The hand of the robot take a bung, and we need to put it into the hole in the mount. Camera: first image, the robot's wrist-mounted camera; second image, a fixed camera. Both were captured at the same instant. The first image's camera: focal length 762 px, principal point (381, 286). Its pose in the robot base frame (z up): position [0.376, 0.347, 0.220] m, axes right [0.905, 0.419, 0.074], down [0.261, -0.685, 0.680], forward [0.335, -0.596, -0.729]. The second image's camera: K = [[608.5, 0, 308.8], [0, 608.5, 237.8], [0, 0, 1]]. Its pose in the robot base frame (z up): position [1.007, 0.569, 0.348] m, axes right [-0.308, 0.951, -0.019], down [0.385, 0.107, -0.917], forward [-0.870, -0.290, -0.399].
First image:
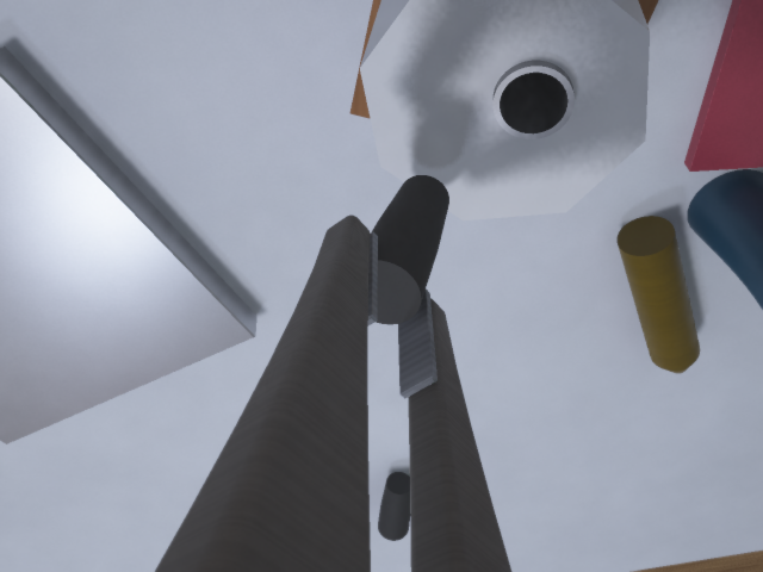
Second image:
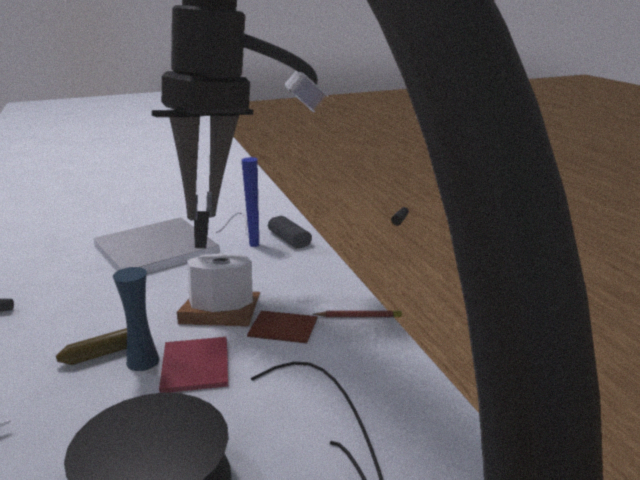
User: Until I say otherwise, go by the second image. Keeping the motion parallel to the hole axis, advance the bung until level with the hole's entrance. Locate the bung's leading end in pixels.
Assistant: (200, 254)

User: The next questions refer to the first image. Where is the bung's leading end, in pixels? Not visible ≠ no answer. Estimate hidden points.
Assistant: (424, 197)

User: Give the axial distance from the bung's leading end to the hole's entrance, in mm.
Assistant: 8.2 mm

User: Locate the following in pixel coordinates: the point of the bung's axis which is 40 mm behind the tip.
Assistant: (384, 287)

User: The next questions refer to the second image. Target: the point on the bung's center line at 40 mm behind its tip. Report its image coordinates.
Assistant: (201, 212)

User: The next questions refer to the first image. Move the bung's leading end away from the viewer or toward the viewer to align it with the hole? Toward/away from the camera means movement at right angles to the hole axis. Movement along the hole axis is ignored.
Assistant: Toward

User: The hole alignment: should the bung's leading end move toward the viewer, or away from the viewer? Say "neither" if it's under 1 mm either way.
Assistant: Toward

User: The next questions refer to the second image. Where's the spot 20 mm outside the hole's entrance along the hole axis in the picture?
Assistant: (220, 242)

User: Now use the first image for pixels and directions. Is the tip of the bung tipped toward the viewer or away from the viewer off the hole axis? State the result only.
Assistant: Away

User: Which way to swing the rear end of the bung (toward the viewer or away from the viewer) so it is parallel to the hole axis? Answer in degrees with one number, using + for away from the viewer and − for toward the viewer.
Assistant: +4.3

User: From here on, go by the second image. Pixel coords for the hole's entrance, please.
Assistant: (221, 259)

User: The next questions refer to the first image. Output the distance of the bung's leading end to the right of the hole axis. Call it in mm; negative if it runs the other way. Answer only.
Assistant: -26.1

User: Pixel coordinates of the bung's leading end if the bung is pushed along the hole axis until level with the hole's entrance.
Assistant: (426, 180)

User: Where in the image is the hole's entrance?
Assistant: (533, 103)

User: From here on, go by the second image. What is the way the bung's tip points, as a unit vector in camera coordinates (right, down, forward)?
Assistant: [-0.05, 1.00, 0.07]

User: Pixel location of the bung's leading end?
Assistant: (200, 247)

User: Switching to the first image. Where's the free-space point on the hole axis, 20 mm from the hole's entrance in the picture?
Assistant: (536, 145)

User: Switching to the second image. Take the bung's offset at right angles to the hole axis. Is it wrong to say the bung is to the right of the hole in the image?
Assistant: Yes

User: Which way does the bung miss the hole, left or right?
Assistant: left

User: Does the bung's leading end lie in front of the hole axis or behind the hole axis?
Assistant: Behind

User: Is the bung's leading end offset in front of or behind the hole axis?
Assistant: Behind
